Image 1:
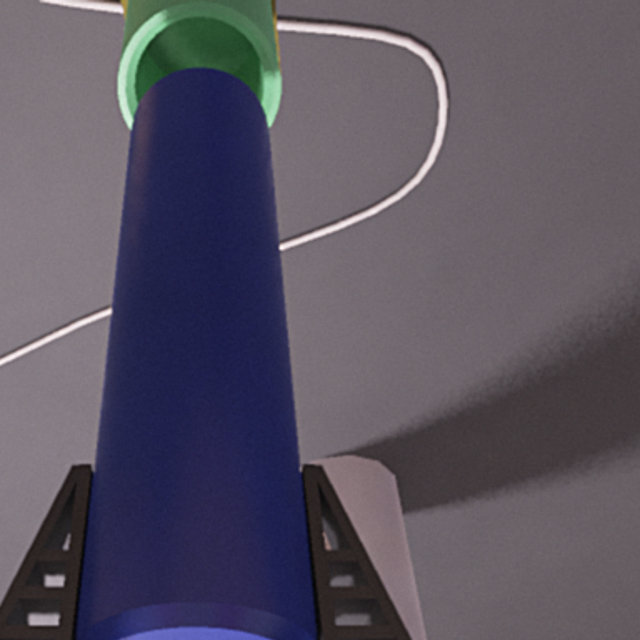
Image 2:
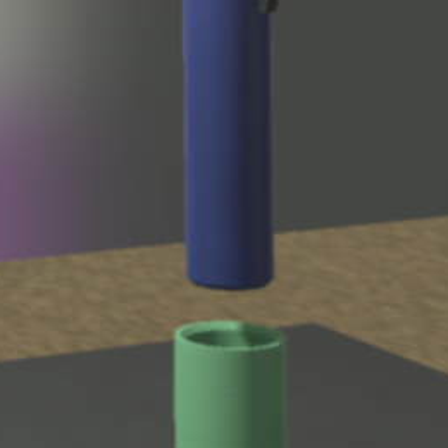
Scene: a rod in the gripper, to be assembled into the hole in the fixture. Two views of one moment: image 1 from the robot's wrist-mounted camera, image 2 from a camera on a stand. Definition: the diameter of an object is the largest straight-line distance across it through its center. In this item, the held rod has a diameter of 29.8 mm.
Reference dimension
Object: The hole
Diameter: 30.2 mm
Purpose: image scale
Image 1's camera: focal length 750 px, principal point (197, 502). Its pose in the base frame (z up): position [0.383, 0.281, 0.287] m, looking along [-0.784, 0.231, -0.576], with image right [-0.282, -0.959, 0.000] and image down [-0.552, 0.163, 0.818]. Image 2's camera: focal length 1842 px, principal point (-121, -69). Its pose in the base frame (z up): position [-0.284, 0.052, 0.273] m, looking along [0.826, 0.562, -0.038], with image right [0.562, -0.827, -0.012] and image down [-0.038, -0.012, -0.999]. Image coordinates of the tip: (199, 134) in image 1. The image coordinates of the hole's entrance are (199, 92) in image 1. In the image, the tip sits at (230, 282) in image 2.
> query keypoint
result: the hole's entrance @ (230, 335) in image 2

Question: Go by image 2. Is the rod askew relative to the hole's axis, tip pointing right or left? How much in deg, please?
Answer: 0°
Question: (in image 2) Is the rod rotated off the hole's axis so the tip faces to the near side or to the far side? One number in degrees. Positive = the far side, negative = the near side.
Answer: 0
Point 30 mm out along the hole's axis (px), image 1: (199, 165)
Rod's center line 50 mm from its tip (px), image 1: (198, 283)
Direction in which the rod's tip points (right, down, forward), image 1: [0.01, -0.82, 0.58]
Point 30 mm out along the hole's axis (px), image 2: (229, 248)
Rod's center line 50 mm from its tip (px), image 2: (228, 136)
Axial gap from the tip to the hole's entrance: 18.2 mm
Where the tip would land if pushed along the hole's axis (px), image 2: (230, 335)
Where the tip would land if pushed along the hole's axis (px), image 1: (199, 92)
